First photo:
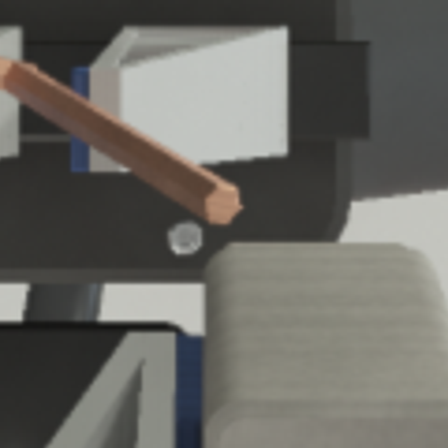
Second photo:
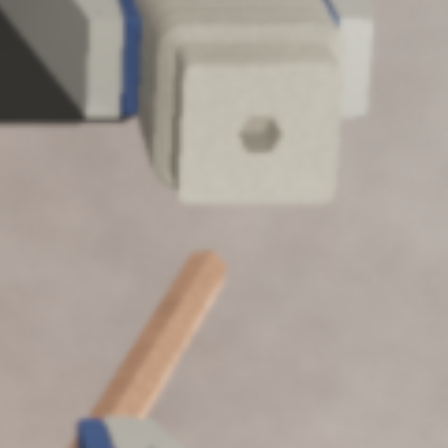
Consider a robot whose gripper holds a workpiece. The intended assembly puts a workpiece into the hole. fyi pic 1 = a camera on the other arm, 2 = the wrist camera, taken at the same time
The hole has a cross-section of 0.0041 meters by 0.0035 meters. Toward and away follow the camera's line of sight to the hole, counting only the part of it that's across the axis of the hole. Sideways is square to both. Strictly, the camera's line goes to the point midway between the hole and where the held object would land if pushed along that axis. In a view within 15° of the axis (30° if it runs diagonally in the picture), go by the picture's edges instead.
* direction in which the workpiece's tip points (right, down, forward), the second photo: [0.40, -0.30, 0.87]
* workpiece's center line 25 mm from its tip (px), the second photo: (121, 408)
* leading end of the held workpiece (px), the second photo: (207, 267)

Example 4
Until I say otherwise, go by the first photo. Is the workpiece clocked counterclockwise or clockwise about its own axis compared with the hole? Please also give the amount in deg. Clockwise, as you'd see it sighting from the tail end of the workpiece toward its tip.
counterclockwise, 18°

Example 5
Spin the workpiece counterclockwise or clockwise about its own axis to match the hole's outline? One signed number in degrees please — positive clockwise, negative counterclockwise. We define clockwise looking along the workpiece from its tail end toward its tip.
18
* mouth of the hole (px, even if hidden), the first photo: (314, 327)
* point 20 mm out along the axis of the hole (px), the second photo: (303, 234)
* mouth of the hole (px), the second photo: (260, 134)
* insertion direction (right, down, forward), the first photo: [0.00, 0.15, -0.99]
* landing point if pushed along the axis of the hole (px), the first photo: (225, 263)
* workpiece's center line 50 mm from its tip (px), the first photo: (26, 83)

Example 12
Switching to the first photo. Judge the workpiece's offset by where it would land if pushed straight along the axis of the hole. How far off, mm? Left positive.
6.2 mm
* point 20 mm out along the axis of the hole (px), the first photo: (302, 249)
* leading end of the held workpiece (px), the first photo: (222, 204)
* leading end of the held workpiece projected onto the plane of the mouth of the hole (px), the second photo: (180, 186)
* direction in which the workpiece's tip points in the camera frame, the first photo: [0.39, 0.13, -0.91]

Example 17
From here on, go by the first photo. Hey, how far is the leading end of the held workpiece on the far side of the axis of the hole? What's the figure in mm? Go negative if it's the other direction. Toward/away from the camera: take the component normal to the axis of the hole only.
-5.8

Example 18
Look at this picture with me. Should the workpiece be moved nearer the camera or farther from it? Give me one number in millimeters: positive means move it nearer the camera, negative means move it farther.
-5.8 mm
